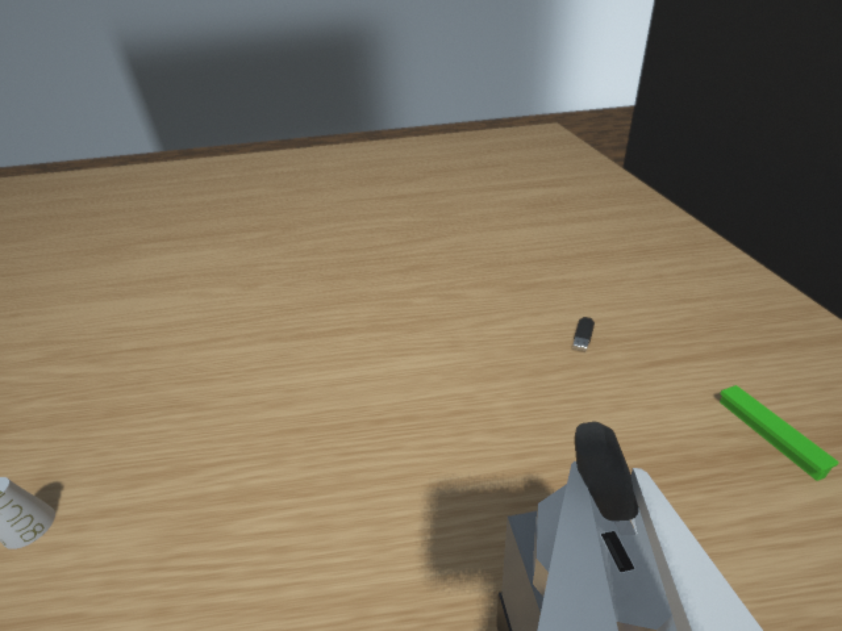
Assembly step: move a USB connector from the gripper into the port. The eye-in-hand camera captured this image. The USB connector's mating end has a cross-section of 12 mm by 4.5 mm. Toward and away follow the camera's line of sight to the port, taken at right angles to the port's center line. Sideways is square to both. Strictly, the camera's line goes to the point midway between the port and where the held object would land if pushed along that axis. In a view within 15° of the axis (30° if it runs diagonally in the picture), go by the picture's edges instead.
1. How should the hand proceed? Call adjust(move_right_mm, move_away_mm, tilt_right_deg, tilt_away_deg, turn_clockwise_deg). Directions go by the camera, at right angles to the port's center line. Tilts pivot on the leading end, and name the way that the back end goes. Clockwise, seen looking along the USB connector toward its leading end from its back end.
adjust(1.1, -1.1, 16, 17, -20)
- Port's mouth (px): (617, 550)
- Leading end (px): (625, 514)
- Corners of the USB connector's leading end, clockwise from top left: (614, 495), (630, 494), (637, 535), (620, 535)
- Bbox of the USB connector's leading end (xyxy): [614, 494, 637, 535]
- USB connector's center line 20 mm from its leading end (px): (611, 483)
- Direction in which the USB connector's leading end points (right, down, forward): [0.45, 0.68, 0.58]
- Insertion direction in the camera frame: [0.07, 0.81, 0.58]
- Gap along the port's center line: 18.1 mm
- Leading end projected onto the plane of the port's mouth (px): (614, 546)
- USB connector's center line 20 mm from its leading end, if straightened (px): (639, 473)
